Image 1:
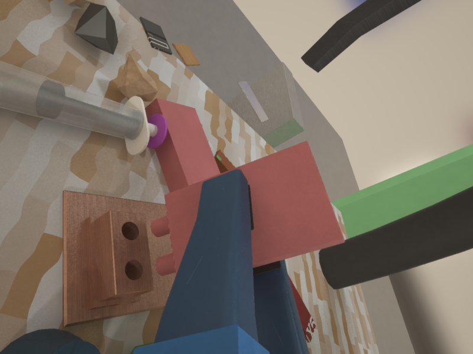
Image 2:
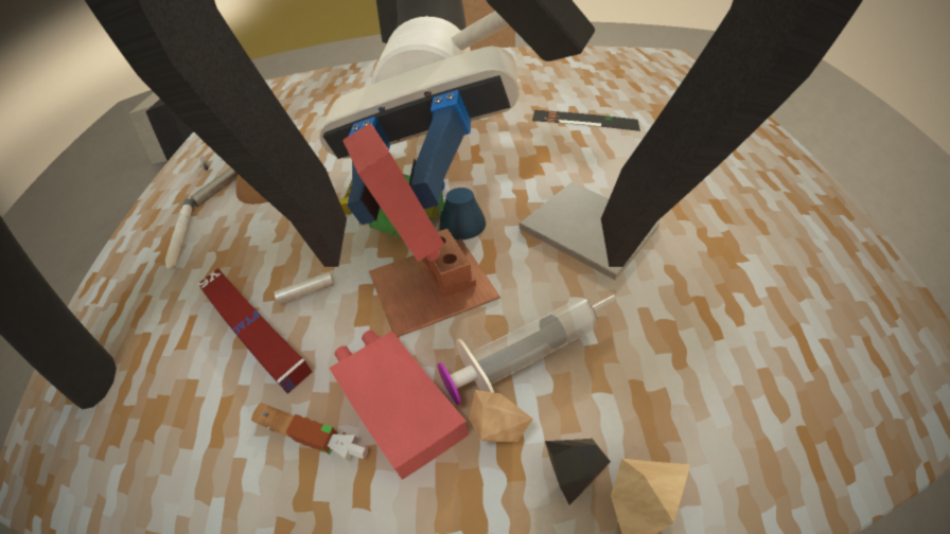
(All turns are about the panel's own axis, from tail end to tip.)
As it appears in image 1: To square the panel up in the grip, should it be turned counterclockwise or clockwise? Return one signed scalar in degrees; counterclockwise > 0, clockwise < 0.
-28

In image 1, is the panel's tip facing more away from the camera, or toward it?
away

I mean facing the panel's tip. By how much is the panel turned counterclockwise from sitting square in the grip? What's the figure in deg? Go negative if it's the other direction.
-28
